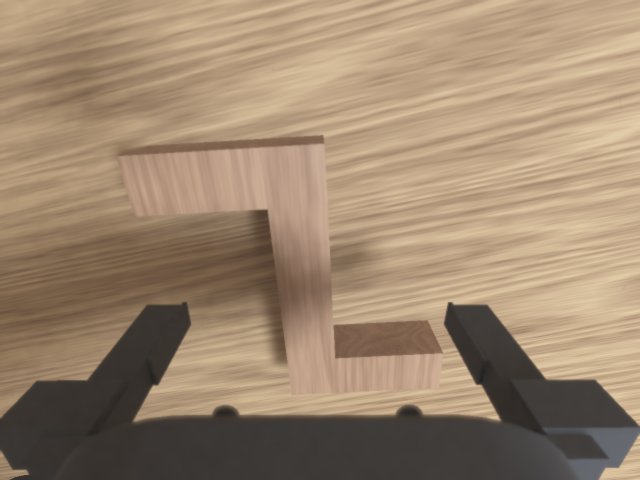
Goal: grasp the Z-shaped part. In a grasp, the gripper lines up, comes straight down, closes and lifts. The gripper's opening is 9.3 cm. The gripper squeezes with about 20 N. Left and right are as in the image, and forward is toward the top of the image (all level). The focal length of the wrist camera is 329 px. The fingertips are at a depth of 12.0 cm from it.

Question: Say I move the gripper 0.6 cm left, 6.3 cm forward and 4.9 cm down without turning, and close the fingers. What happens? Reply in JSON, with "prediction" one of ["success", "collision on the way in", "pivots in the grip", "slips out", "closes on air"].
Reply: {"prediction": "closes on air"}

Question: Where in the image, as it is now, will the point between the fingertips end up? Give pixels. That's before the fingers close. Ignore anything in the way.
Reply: (302, 117)

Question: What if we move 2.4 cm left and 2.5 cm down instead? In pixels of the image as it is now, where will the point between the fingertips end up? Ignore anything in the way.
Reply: (262, 277)

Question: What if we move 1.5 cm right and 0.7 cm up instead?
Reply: (360, 324)

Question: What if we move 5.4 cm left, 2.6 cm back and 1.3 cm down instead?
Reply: (191, 345)
